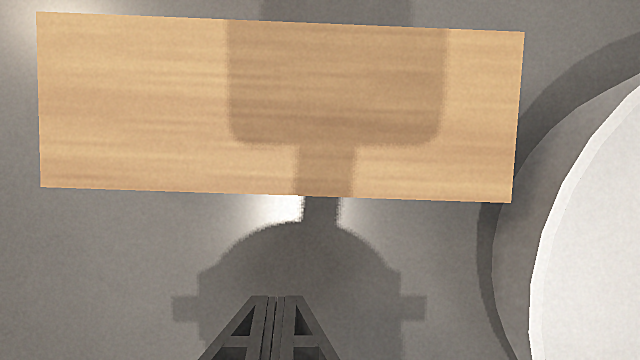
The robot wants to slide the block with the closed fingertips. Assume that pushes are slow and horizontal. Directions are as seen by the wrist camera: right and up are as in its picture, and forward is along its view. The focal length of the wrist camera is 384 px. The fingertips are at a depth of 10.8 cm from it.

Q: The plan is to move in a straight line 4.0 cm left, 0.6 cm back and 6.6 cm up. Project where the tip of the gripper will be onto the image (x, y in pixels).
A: (125, 73)

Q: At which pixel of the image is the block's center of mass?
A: (287, 117)

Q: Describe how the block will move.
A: It slides, and turns clockwise by about 30° (seen from above).
